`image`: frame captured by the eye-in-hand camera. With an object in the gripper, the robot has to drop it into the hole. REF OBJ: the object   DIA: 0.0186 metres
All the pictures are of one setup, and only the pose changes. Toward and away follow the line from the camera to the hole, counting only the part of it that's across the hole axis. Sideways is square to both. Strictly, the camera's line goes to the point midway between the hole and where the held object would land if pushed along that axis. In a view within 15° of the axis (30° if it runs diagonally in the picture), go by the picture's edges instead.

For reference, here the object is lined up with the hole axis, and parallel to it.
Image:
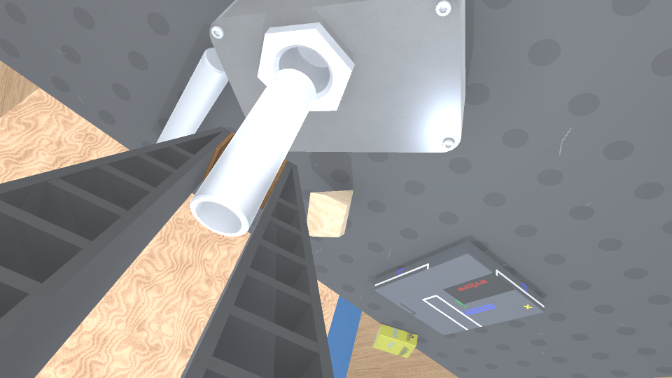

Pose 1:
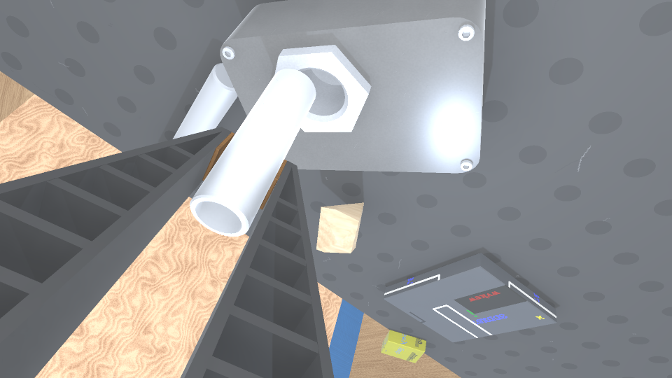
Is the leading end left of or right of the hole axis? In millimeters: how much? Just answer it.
9 mm left
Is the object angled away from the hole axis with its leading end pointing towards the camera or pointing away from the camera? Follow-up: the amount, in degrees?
1 degree away
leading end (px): [293, 89]
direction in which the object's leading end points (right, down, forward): [0.26, -0.71, 0.65]

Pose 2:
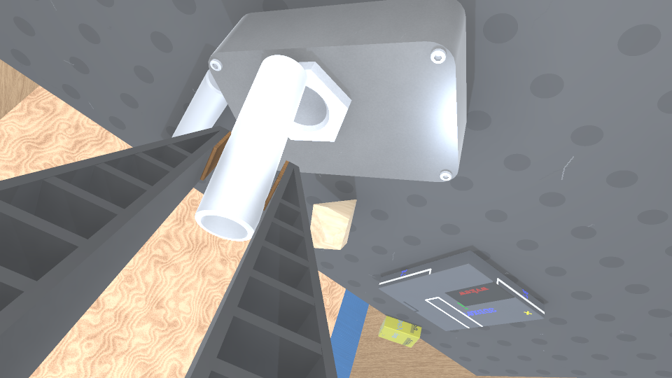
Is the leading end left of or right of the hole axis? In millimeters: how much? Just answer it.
12 mm left
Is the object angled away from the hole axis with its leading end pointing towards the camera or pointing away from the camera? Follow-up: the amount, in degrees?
1 degree towards
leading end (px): [283, 74]
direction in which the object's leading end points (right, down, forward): [0.20, -0.83, 0.53]

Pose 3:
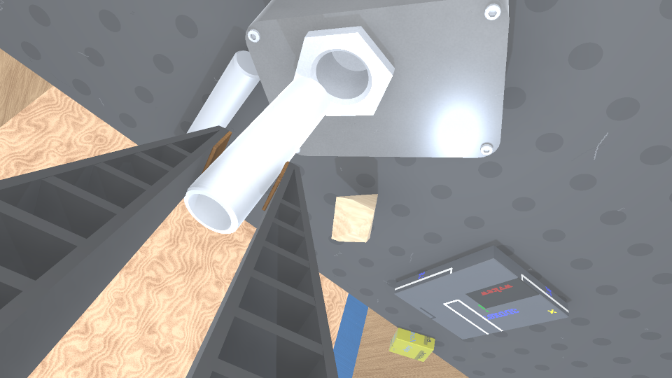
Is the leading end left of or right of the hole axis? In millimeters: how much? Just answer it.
8 mm left
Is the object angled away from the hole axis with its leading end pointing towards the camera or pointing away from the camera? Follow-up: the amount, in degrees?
0 degrees
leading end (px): [308, 98]
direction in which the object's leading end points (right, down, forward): [0.38, -0.64, 0.67]

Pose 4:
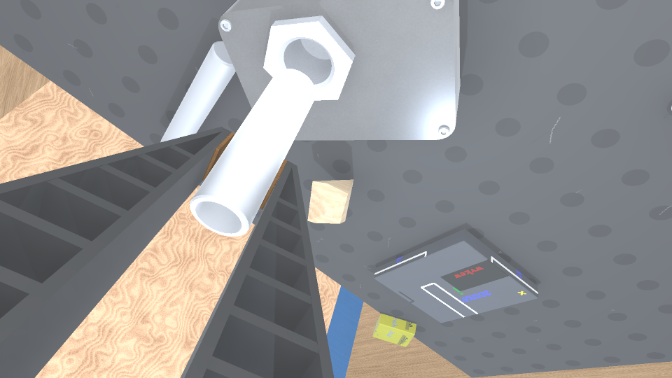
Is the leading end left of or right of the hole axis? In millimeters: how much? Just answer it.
1 mm right
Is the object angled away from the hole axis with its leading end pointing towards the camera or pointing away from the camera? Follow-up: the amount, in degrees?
0 degrees
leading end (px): [293, 89]
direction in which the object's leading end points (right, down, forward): [0.26, -0.71, 0.65]

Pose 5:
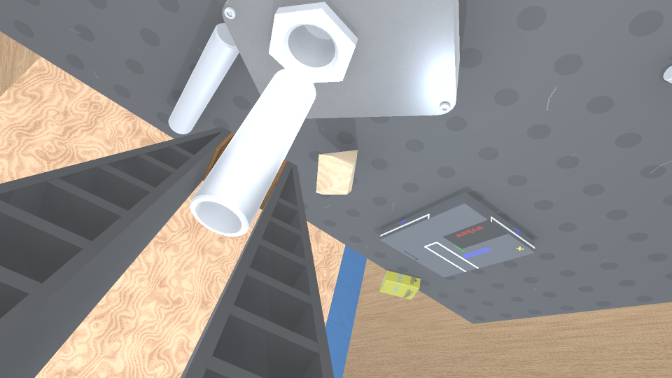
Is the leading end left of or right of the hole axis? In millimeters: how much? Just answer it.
0 mm
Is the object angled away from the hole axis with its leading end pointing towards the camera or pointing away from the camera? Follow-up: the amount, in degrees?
5 degrees away
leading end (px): [293, 89]
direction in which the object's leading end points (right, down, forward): [0.26, -0.71, 0.65]

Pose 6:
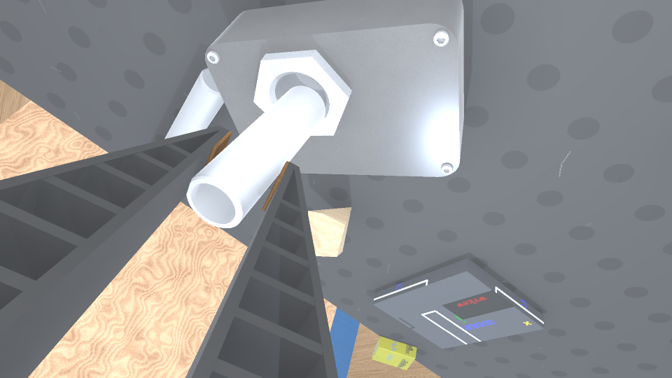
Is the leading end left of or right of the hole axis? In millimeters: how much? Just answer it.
3 mm right
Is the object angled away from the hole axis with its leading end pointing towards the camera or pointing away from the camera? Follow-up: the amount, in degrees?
8 degrees away
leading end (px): [304, 107]
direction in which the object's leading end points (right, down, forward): [0.33, -0.56, 0.76]

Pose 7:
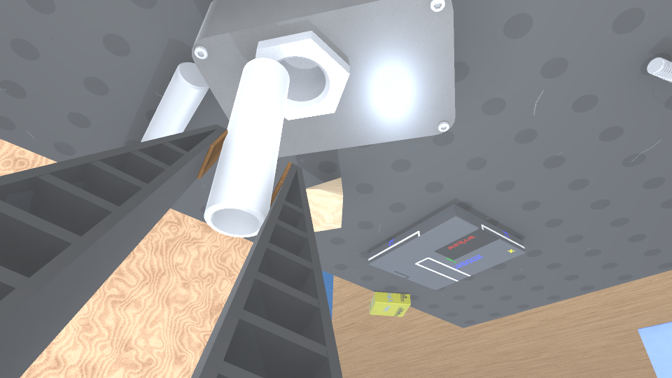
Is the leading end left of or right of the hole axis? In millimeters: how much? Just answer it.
13 mm left
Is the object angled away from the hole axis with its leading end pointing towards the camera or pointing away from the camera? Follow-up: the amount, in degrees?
0 degrees
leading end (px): [266, 77]
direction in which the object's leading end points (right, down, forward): [0.03, -0.79, 0.61]
